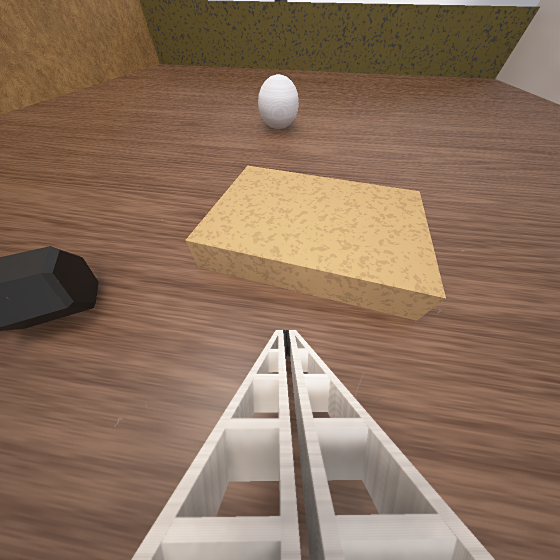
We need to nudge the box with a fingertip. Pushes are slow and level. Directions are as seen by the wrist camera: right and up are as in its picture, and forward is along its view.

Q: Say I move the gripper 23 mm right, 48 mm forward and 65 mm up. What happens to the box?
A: It slides along with almost no turn.

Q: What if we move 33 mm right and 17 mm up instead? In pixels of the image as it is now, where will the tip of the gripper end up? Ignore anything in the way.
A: [343, 305]

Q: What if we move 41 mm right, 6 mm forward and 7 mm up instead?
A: [353, 320]

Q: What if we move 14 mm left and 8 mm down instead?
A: [260, 349]

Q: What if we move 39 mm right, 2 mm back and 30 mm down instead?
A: [355, 389]

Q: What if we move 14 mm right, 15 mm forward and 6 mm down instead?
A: [305, 337]
